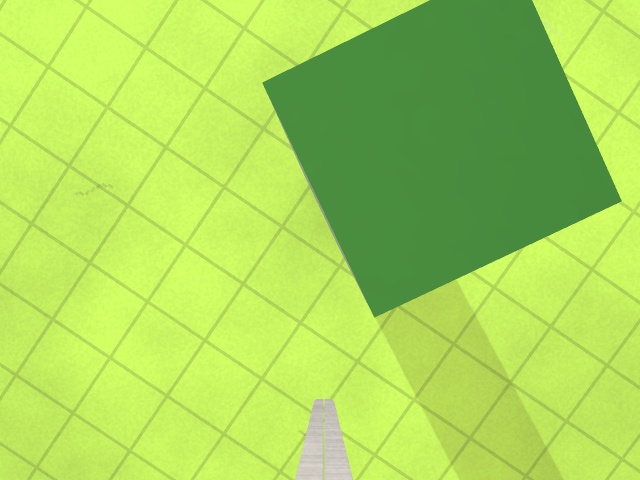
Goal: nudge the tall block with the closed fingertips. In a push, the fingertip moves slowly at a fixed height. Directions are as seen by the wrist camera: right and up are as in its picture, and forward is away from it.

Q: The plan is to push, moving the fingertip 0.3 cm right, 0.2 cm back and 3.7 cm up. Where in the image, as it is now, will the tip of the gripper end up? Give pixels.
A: [339, 239]

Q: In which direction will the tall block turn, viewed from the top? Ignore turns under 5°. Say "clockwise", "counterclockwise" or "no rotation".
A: clockwise
